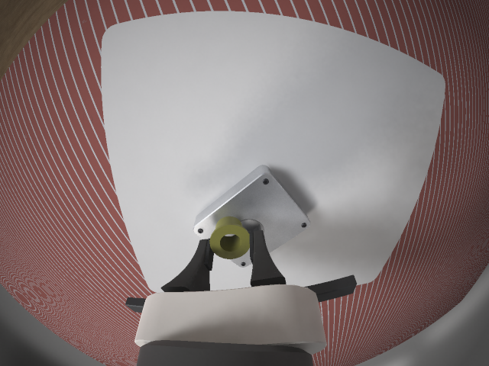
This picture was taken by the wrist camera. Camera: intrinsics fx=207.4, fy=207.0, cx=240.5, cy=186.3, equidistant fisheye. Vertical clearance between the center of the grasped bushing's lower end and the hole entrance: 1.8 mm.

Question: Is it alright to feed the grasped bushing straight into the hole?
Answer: No. Tilt the grasped bushing's tail end 4° left and 9° away from the camera, pivoting on its leading end. Shift the grasped bushing 13.6 mm right and 5.6 mm away from the camera. Then push it straight in.
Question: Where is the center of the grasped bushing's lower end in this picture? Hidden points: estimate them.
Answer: (229,228)
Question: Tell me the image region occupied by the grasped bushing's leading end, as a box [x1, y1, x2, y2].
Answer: [215, 216, 242, 239]
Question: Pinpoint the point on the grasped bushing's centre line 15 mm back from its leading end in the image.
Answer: (230,239)
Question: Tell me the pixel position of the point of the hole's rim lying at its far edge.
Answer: (248,241)
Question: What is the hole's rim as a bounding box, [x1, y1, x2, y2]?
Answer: [235, 221, 261, 241]
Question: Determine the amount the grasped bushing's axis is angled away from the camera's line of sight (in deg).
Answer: 29°
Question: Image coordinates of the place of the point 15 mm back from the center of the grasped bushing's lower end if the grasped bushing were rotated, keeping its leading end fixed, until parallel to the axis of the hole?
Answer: (228,242)
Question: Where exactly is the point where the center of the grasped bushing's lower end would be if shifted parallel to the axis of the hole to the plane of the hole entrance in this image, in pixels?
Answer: (229,226)
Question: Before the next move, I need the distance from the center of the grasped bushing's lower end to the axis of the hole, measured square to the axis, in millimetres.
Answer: 14.7 mm
